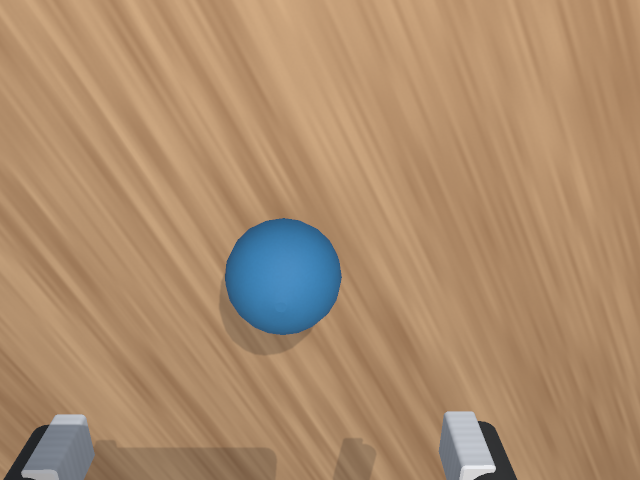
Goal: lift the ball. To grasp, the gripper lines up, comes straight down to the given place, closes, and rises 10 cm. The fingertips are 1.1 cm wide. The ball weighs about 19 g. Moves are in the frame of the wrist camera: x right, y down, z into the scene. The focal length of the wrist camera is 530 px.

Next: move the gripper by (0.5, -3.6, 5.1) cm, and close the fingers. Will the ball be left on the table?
No

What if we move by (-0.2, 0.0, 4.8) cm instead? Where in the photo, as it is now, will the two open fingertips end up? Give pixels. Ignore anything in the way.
(148, 381) and (402, 380)
